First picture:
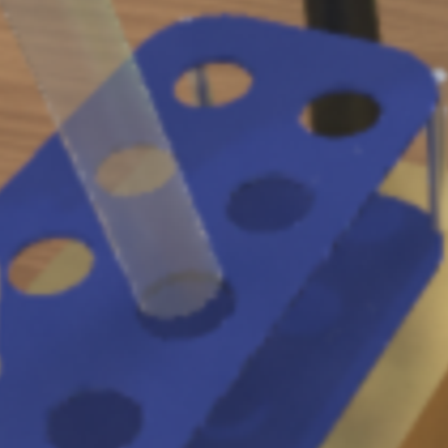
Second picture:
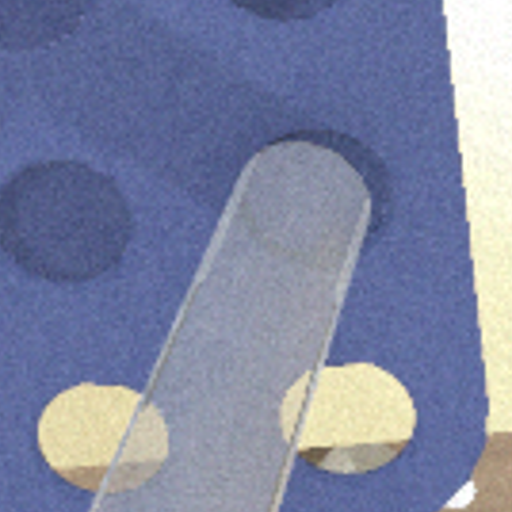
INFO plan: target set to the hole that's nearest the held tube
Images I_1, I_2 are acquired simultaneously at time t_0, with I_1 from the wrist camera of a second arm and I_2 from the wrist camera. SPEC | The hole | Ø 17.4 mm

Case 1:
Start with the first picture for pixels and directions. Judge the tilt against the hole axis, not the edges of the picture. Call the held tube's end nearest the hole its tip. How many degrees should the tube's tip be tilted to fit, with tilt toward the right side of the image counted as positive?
-9.5°
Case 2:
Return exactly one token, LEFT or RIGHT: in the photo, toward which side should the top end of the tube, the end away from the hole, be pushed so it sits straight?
RIGHT
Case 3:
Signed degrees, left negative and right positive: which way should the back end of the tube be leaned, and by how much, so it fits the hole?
+9.5°
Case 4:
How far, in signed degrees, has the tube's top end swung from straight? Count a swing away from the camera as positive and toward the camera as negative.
+5.8°
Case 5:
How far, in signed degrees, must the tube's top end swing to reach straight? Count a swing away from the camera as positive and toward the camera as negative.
-5.8°
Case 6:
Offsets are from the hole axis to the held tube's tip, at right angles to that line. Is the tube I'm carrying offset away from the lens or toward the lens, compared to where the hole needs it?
It's offset away from the lens.
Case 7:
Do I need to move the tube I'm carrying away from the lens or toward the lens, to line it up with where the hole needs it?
I need to move it toward the lens.
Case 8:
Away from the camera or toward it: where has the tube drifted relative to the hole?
Away from it
